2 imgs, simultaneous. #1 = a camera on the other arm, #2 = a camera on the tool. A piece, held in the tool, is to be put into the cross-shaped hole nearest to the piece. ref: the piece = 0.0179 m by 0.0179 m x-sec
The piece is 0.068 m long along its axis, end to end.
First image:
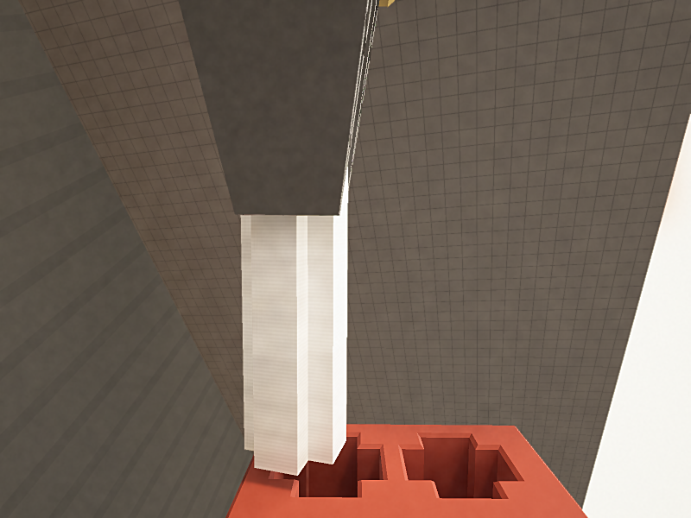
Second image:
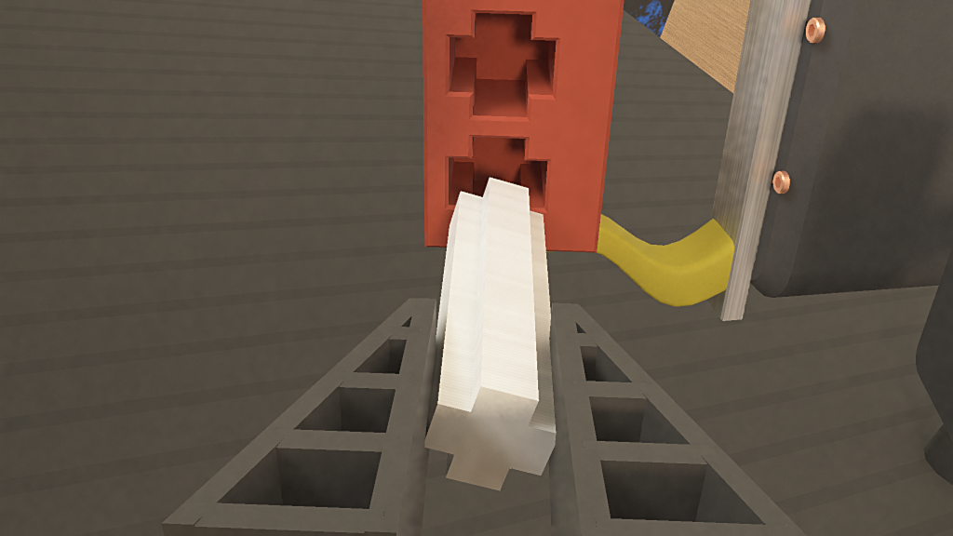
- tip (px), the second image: [496, 219]
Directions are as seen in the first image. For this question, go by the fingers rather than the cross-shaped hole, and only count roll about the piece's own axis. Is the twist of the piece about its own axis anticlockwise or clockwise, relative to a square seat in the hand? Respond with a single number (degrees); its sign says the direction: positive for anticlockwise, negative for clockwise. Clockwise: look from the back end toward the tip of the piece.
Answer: -15
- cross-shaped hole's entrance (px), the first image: [330, 460]
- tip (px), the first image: [296, 445]
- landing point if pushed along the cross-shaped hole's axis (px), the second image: [496, 213]
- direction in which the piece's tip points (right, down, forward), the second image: [0.03, -0.51, 0.86]
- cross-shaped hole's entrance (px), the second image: [497, 184]
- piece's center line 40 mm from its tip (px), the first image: [295, 242]
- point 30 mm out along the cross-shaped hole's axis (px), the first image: [330, 310]
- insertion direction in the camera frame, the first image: [-0.01, 1.00, 0.09]
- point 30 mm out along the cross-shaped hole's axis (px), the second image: [495, 256]
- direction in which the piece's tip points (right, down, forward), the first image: [-0.01, 1.00, 0.09]
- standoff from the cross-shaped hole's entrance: 3.1 mm
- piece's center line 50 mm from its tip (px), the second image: [492, 364]
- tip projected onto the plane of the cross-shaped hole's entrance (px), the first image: [296, 459]
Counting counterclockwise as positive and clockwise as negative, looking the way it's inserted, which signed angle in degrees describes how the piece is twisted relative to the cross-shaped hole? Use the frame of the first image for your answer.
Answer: -15°
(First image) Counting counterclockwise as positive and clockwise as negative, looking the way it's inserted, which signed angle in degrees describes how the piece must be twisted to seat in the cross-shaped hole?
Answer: 15°
